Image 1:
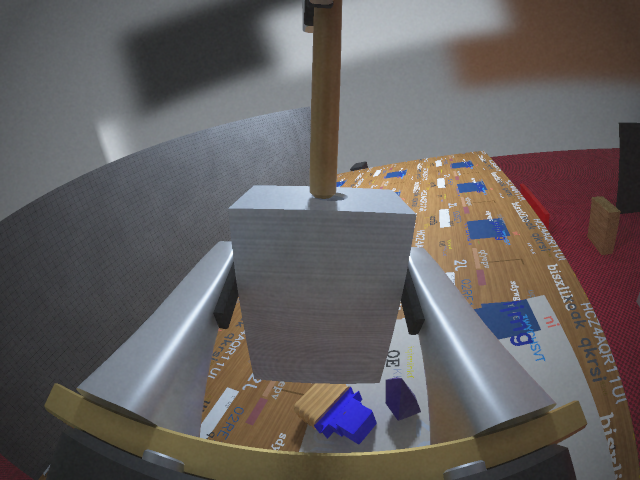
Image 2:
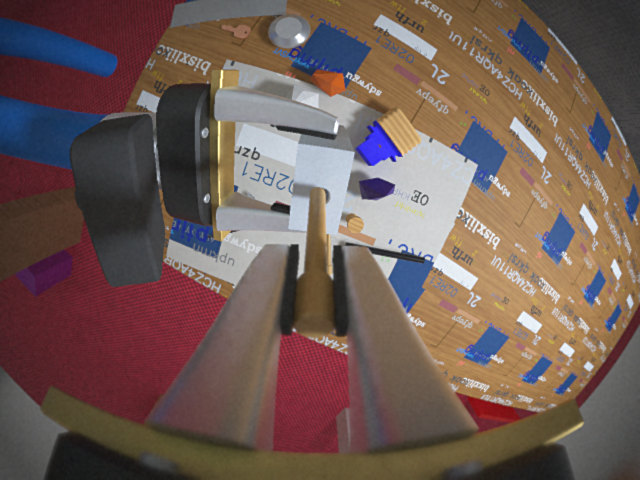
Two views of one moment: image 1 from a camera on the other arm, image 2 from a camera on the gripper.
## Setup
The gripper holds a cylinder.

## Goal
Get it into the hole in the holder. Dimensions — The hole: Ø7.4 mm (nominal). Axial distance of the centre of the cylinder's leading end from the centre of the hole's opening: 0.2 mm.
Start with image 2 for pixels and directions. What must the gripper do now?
Move the cylinder 1.1 mm right and 1.9 mm farther from the camera. Then push it straight in.
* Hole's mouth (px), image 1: (329, 196)
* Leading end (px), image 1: (322, 196)
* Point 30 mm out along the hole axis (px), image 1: (333, 70)
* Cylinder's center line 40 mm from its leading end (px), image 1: (327, 28)
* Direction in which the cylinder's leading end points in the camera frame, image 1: [-0.03, 0.92, 0.40]
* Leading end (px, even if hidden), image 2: (317, 192)
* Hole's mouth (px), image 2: (320, 196)
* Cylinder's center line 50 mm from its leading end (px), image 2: (315, 274)
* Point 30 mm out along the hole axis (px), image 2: (319, 237)
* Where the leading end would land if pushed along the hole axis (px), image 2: (317, 192)
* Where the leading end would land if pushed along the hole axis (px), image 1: (322, 197)

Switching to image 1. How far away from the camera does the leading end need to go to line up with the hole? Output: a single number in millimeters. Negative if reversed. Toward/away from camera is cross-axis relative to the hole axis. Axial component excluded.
+1.3

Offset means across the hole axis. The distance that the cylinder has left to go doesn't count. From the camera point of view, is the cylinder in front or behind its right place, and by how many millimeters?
In front, 1.3 mm
